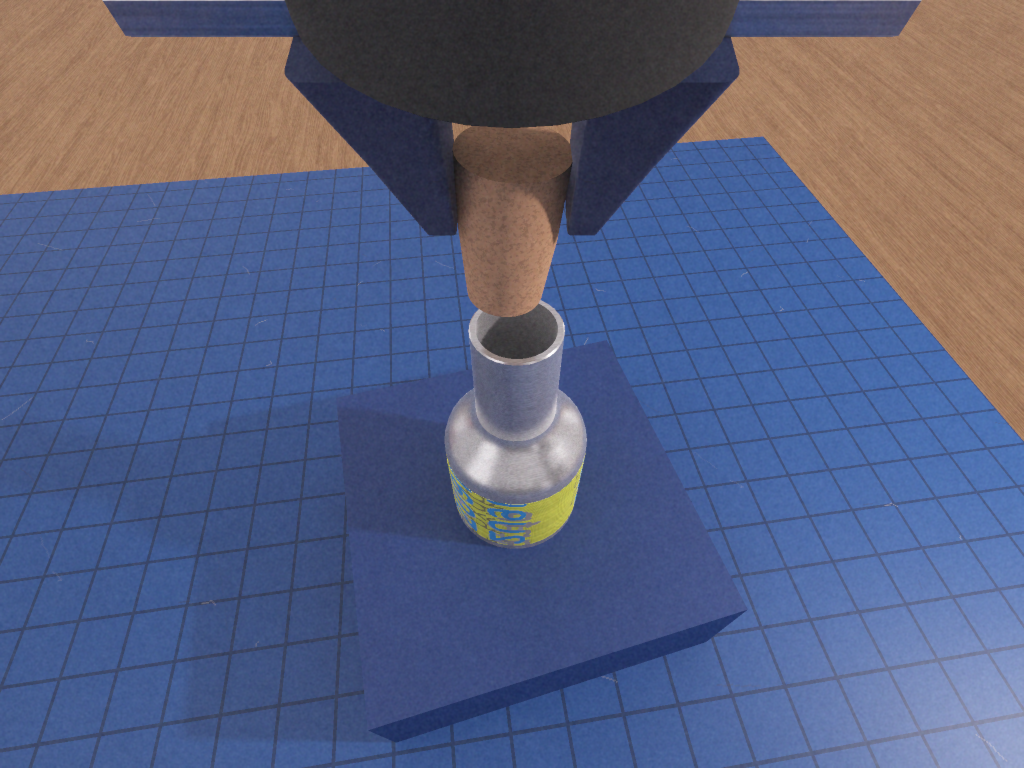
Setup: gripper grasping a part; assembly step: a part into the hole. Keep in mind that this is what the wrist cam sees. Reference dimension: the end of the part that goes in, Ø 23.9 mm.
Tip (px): (504, 290)
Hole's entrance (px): (516, 327)
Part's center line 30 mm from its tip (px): (511, 189)
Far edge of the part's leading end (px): (504, 265)
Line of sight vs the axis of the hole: 44°
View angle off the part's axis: 48°
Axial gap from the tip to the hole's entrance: 15 mm
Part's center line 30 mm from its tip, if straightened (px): (503, 189)
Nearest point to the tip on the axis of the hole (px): (517, 287)
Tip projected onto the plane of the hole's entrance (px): (505, 330)

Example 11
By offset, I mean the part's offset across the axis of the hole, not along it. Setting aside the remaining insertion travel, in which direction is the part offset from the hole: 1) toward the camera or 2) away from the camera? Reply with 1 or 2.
1

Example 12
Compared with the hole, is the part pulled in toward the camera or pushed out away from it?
Pulled in

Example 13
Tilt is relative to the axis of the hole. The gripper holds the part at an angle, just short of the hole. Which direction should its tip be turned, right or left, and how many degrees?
Right, 3 degrees

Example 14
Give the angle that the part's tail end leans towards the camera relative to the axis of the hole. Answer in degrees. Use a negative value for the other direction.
0
